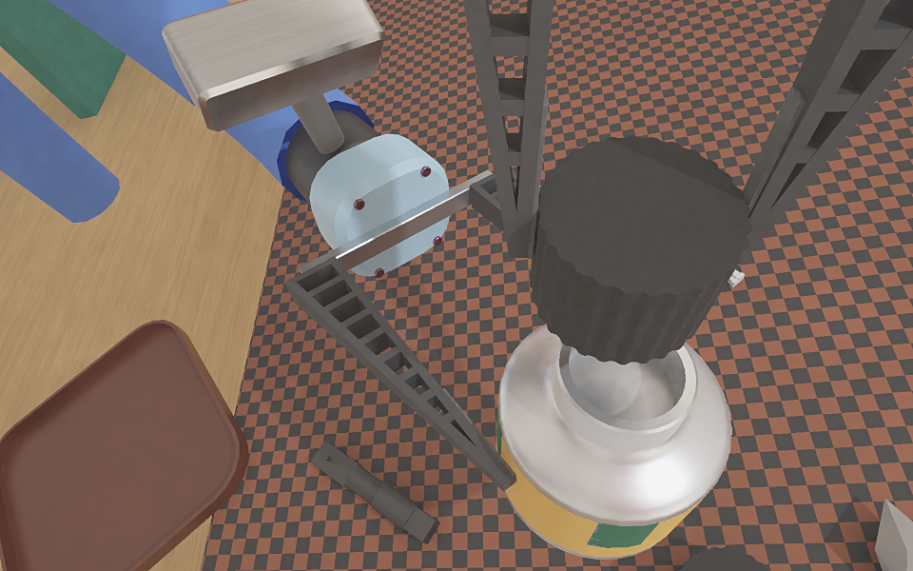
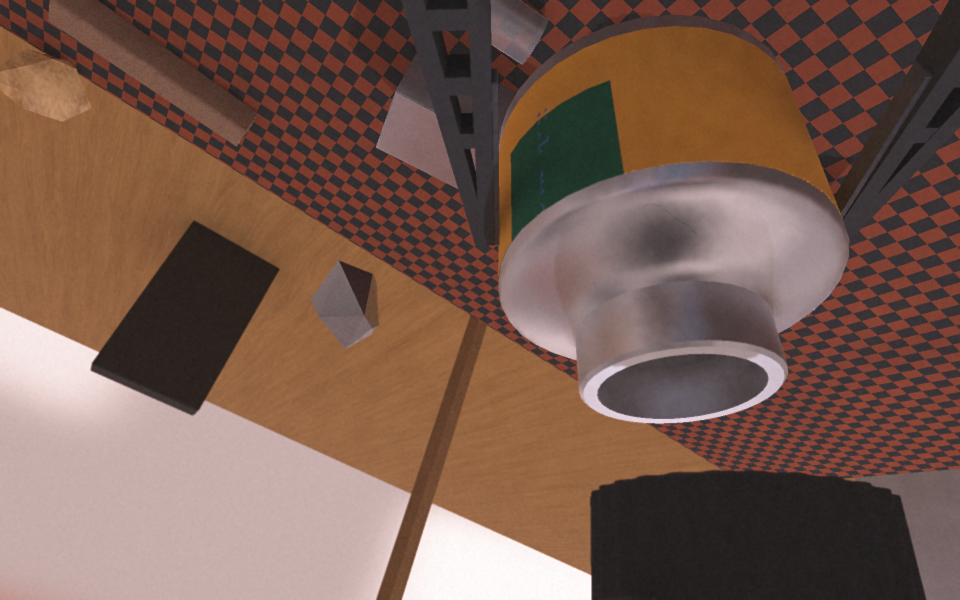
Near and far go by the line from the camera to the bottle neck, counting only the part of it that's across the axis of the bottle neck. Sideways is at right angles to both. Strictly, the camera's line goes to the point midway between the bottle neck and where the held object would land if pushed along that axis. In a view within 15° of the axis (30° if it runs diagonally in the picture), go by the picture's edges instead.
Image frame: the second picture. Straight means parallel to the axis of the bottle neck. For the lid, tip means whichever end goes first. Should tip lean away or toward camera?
away
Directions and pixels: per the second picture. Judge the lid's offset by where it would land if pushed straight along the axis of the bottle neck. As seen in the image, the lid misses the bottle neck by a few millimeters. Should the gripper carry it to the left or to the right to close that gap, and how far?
To the left, 5.1 mm
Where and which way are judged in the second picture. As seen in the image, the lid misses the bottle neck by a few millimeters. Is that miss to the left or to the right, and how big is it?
To the right, 5.1 mm
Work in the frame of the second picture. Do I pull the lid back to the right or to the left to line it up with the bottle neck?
left
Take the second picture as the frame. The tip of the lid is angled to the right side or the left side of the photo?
It is angled to the right side.
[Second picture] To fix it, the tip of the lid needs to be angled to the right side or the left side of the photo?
It needs to be angled to the left side.
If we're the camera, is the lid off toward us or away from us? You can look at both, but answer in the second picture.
toward us
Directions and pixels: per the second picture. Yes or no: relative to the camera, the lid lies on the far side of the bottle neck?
No
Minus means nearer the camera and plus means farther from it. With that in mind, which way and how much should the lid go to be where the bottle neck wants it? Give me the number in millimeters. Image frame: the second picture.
+10.3 mm
